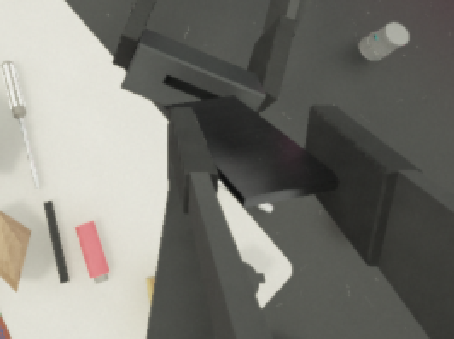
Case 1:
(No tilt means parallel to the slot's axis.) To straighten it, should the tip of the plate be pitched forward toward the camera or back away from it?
The tip should be pitched back away from the camera.

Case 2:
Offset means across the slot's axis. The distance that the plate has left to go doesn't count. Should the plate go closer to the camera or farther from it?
Closer

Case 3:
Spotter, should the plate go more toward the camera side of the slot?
Yes

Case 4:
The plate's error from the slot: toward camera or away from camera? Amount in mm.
Away from camera, 1.9 mm.

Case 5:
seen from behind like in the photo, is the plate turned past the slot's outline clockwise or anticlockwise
anticlockwise

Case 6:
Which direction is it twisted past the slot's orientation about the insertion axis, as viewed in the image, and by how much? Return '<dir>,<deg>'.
counterclockwise,23

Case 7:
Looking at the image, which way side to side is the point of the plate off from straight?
Left

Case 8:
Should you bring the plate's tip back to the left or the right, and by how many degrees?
The right, 23°

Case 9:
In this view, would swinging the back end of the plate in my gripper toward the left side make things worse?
No
